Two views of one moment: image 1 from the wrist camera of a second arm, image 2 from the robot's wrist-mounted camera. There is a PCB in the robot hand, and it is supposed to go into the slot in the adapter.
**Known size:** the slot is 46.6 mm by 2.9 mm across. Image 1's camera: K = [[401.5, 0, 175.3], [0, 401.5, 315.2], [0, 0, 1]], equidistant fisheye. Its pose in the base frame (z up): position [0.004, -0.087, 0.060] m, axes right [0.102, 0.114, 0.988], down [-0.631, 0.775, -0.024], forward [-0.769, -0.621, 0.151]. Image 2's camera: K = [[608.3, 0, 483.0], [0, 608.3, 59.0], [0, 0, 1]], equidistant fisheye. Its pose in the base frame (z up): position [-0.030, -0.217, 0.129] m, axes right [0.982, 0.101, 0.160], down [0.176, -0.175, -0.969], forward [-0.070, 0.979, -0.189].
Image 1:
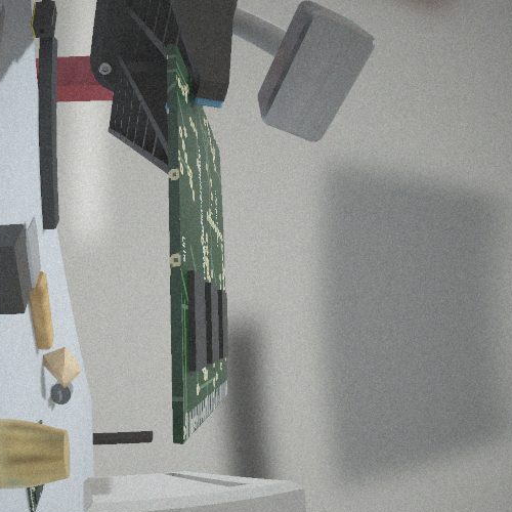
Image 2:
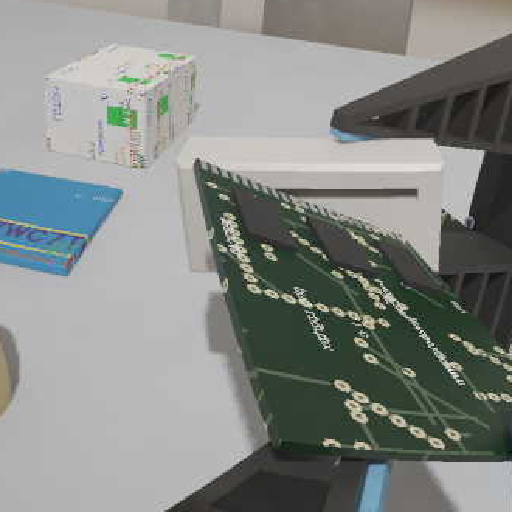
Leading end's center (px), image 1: (207,413)
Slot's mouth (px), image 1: (193,478)
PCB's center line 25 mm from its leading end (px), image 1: (205,284)
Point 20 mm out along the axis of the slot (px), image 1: (185,375)
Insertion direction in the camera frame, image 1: [0.08, 0.94, -0.33]
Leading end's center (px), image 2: (304,204)
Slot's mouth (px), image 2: (307,195)
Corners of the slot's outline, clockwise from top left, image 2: (197,186), (418,188), (417,200), (199,199)
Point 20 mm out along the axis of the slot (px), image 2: (304,243)
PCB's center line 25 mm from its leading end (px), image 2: (347,275)
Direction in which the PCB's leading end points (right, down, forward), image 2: [-0.50, -0.23, 0.83]
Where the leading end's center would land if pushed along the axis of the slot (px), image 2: (307,178)
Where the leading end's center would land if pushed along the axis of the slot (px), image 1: (213,475)

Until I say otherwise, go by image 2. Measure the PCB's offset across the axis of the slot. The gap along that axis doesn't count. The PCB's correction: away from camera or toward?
Away from the camera.

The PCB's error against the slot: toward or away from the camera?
Toward

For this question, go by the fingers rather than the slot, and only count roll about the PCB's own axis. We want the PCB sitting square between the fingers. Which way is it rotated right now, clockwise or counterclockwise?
Right now it's rotated clockwise, by 29°.

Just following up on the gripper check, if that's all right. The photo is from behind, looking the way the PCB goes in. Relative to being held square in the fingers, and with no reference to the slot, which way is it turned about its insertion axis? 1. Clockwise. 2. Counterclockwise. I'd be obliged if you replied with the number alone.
1

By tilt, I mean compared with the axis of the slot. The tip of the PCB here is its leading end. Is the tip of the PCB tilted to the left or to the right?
The tip is tilted to the left.

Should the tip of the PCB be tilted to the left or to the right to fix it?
The tip should be tilted to the right.

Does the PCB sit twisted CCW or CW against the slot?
It sits twisted 29° CW.

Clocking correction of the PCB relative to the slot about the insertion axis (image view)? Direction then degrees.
CCW 29 deg

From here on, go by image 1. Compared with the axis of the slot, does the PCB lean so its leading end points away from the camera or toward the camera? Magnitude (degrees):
16 degrees away

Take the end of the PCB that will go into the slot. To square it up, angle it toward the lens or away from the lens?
Toward the lens

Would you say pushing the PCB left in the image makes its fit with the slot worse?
No
